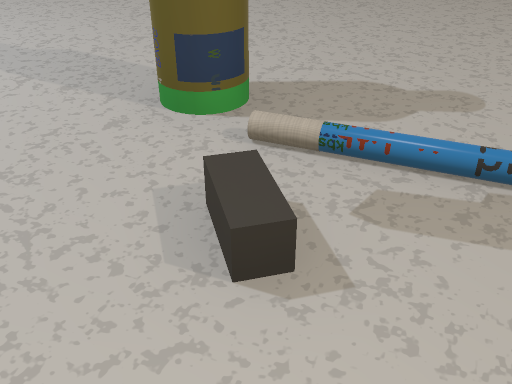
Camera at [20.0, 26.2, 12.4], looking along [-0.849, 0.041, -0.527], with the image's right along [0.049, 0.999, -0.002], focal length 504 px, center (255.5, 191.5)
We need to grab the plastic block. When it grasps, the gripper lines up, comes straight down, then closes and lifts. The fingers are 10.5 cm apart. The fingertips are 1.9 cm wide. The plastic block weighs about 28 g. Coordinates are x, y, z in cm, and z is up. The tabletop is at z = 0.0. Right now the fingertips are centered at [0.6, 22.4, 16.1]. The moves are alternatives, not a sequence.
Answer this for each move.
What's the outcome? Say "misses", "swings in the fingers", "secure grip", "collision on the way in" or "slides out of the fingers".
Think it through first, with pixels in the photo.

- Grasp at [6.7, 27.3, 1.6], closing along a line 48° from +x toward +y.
Open fingertips: [164, 202] and [416, 328]
Their height above the table: 1.6 cm
Way in: clear.
The fingers overlap it by 0.8 cm from their tips.
They meet a corner or a slope.
That's too steep for friction to hold.
Answer: slides out of the fingers

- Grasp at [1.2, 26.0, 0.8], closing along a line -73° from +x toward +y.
Open fingertips: [107, 212] and [337, 170]
Their height above the table: 0.8 cm
Way in: clear.
The fingers overlap it by 1.6 cm from their tips.
Width at the pads: 2.4 cm
Once gripped, the pads press on it head-on.
Weight: about 28 g
Center of mass: [245, 209], 2.2 cm horizontally from the middle of where it's gripped
The pads can hold that.
Answer: secure grip

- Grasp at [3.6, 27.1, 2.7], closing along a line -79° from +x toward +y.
Open fingertips: [117, 197] and [386, 162]
Their height above the table: 2.7 cm
Way in: clear.
Between the pads: nothing. They close 0.3 cm short of it.
Answer: misses

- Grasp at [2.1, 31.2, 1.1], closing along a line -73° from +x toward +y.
Open fingertips: [234, 216] and [455, 171]
Their height above the table: 1.1 cm
Way in: a finger hits the plastic block at [221, 205].
Answer: collision on the way in
